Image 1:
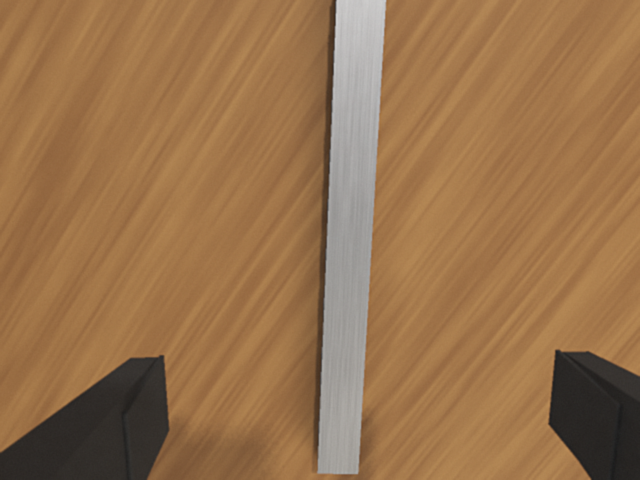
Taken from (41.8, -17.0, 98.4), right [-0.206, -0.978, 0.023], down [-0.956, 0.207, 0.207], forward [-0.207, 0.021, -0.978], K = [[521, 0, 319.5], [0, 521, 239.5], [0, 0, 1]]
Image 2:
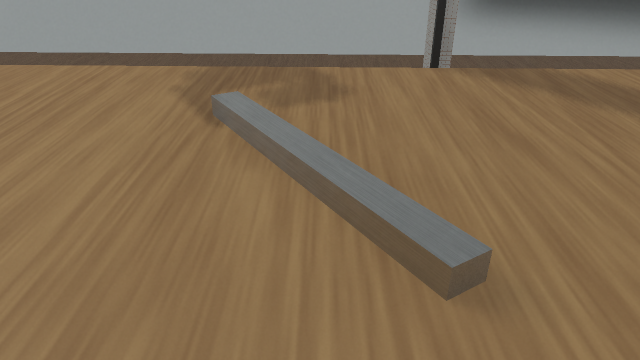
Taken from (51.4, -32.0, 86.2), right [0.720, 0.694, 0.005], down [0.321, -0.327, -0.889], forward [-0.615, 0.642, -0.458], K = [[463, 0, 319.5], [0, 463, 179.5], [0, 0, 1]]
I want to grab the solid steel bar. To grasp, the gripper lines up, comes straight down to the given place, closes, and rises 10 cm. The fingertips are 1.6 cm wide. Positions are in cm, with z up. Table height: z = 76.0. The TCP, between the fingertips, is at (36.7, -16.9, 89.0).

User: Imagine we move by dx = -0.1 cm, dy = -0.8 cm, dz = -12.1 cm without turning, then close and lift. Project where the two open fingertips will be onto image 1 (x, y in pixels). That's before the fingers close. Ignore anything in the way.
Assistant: (262, 250) and (441, 249)

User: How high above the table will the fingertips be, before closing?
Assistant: 0.9 cm

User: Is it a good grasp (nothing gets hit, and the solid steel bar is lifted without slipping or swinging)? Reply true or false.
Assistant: true

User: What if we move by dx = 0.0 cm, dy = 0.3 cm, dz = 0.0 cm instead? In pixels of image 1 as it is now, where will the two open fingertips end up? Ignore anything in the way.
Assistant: (154, 395) and (538, 389)

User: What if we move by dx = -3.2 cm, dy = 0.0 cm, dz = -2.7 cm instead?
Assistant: (228, 453) and (518, 447)

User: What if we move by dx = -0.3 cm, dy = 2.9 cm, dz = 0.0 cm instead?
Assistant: (30, 434) and (412, 428)

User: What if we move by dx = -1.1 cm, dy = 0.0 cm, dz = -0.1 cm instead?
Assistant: (182, 437) and (555, 431)

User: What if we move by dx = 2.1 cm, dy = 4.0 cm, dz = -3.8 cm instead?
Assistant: (34, 280) and (326, 277)

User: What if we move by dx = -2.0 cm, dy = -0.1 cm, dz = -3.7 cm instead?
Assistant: (227, 392) and (503, 388)
